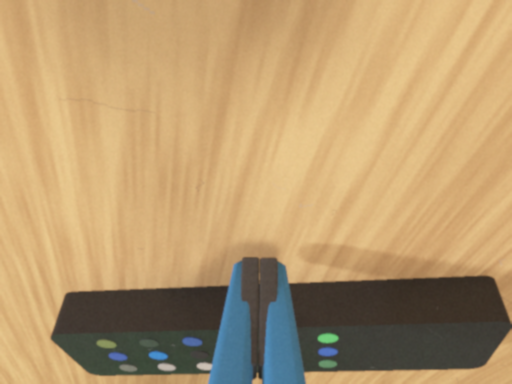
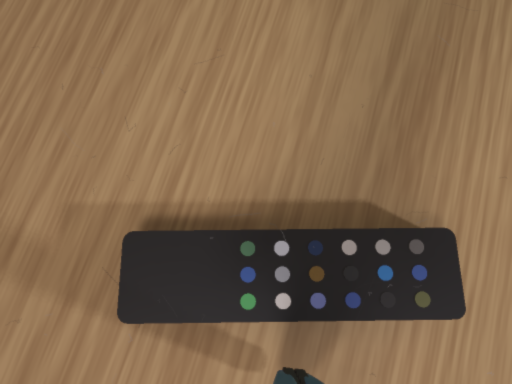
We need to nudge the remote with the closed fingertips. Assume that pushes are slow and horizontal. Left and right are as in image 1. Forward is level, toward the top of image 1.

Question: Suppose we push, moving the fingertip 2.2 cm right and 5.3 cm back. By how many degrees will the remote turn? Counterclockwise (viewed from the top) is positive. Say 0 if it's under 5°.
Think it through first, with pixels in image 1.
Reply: The push goes from (259, 266) to (314, 339).
In image 1, it goes mostly down.
The center of mass is at (273, 330).
The push's line passes right of the center of mass.
Pushing down, right of the center of mass, turns it clockwise.
Answer: -22
